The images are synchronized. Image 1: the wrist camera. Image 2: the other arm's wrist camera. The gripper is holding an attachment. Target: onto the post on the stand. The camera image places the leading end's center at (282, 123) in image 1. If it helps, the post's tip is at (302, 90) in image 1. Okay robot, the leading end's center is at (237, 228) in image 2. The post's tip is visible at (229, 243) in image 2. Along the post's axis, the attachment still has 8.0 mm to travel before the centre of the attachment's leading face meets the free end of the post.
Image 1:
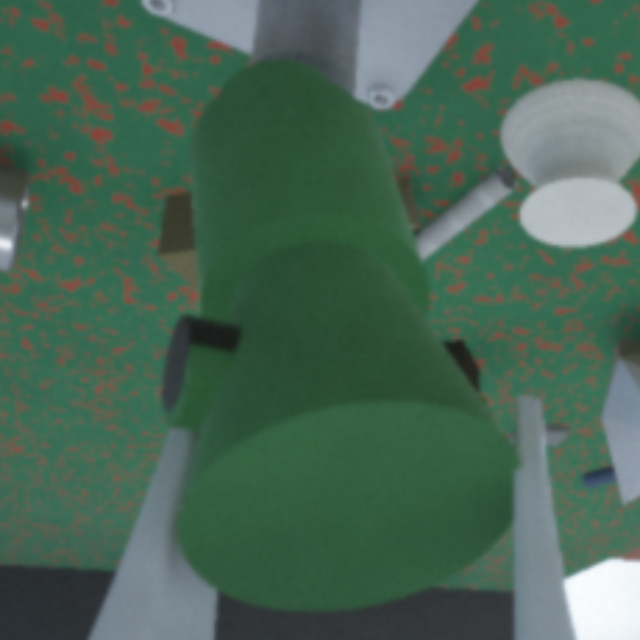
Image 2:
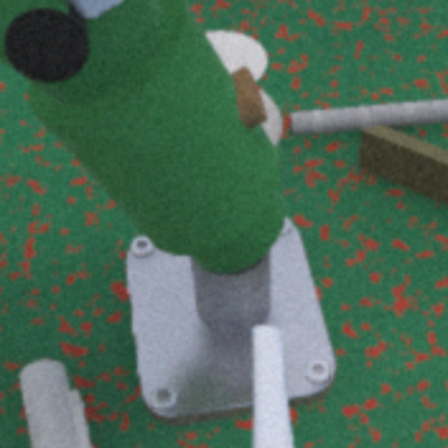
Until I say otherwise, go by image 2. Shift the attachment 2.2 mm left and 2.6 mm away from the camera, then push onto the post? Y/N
No. Swing the attachment's rear end 24° right, pivoting on its leading end. Then make that move, and slide it straight on.
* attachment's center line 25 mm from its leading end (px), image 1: (296, 195)
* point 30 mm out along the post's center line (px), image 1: (290, 217)
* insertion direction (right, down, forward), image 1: [-0.01, -0.94, 0.34]
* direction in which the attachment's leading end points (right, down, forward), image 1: [-0.27, -0.75, 0.61]
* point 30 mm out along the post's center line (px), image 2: (222, 152)
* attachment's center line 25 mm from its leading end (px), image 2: (186, 160)
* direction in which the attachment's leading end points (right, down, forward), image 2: [0.44, 0.46, 0.77]
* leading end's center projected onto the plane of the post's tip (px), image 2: (238, 250)
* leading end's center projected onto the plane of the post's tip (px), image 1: (285, 90)
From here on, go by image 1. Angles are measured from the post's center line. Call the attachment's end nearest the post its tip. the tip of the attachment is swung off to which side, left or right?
left
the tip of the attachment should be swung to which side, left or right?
right
